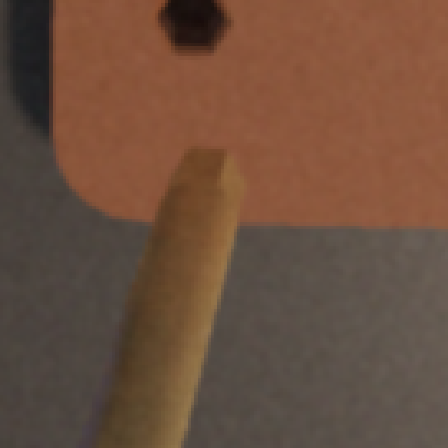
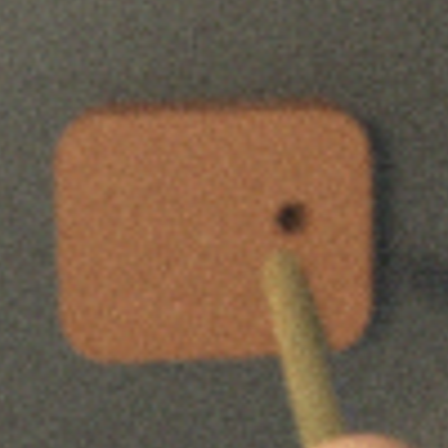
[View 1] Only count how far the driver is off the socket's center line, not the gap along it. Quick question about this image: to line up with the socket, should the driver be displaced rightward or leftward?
It should be displaced leftward.

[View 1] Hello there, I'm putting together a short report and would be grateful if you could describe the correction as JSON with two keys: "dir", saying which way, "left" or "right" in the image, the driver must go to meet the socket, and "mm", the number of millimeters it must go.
{"dir": "left", "mm": 1.1}

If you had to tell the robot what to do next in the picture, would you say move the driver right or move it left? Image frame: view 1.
I'd say move it left.

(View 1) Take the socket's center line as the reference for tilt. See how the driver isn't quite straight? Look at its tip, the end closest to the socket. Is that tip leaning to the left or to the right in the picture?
Right

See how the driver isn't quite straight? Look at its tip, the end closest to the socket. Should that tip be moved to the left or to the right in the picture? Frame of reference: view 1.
Left

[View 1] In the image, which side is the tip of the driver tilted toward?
Right

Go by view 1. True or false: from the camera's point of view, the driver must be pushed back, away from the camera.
False
